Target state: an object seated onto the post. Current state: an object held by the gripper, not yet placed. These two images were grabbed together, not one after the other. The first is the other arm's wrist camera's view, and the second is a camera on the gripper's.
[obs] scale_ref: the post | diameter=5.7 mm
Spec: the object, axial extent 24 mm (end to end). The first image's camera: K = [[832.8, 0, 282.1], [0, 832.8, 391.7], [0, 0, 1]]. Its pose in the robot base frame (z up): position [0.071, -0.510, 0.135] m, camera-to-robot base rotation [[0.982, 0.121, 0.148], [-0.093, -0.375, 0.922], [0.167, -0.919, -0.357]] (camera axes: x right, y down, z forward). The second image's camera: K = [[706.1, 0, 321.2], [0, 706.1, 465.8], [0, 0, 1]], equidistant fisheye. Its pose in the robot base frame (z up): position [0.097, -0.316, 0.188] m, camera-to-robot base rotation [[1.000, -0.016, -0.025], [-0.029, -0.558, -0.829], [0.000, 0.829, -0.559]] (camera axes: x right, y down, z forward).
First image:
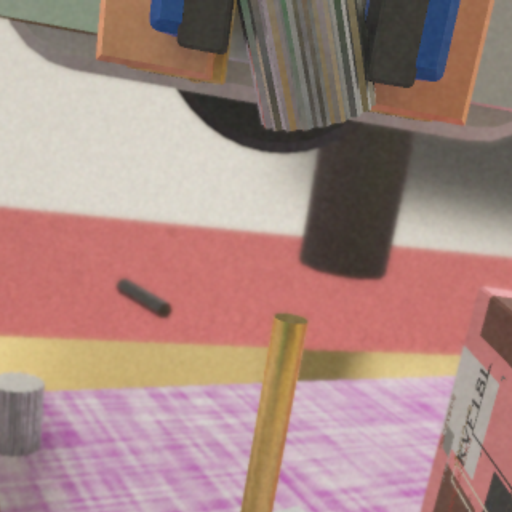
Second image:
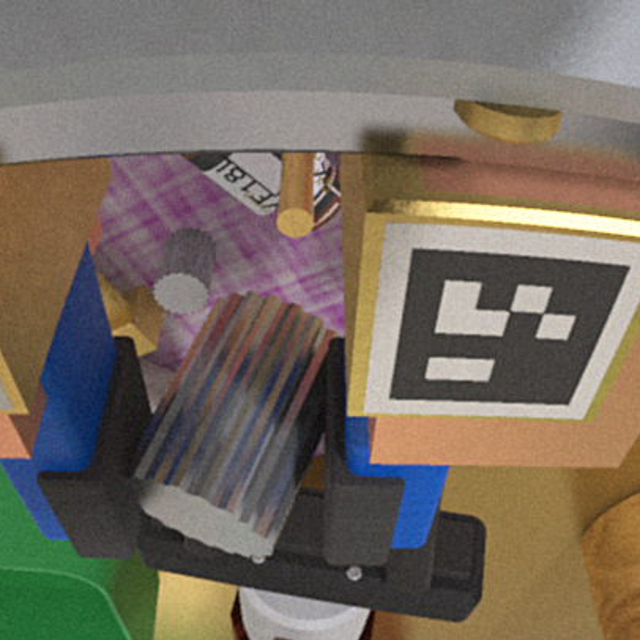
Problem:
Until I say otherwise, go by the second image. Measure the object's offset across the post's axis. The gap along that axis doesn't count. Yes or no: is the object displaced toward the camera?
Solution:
Yes
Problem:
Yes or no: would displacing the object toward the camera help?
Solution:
No
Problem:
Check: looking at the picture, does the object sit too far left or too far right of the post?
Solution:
Too far left
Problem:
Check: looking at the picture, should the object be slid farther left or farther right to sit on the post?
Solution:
Farther right
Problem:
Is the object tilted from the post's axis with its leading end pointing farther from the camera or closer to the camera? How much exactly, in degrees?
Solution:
12° closer
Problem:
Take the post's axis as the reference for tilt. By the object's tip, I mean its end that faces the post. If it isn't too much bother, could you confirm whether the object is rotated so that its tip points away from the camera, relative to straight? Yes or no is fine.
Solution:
No
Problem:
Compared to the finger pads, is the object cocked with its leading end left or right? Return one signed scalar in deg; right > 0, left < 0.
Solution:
21
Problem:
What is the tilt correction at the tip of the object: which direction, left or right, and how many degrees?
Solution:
Left, 20°
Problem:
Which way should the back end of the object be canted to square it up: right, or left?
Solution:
It should be canted right.
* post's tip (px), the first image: (291, 318)
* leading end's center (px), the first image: (318, 112)
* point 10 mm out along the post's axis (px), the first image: (302, 257)
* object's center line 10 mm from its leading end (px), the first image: (307, 44)
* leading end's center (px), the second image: (280, 341)
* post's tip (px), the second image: (295, 223)
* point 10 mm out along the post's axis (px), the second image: (293, 263)
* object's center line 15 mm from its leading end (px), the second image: (227, 449)
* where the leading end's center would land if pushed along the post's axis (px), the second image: (289, 192)
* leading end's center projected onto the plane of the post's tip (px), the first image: (284, 307)
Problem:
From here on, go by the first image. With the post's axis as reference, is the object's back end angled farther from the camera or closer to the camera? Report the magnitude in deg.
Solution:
13° closer
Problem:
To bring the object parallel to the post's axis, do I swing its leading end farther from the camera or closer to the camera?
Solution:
closer
